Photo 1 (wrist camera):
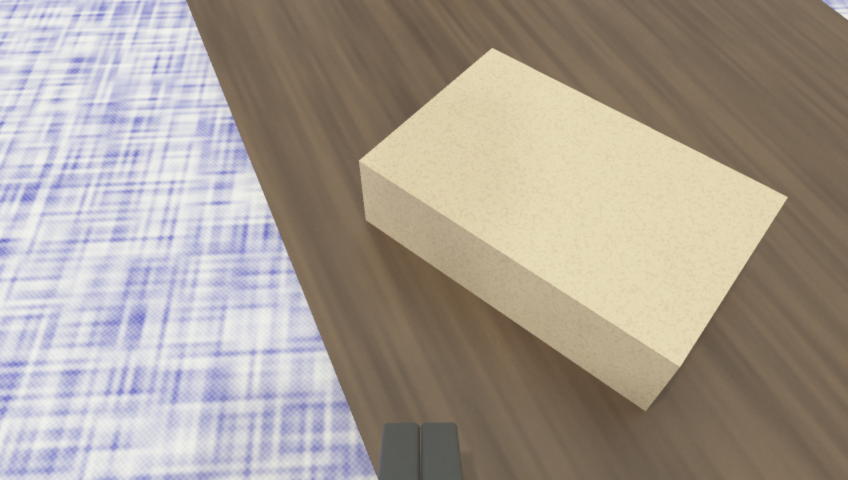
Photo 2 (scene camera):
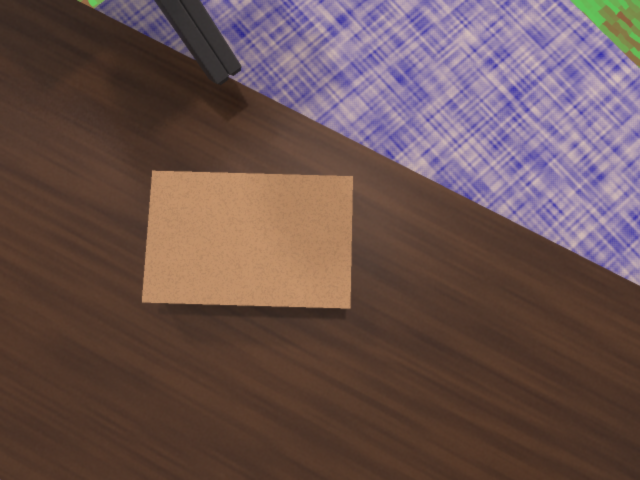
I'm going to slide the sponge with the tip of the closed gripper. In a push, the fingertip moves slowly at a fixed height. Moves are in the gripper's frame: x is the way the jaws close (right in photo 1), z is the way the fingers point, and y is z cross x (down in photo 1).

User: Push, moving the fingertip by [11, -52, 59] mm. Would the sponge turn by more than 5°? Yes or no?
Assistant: Yes
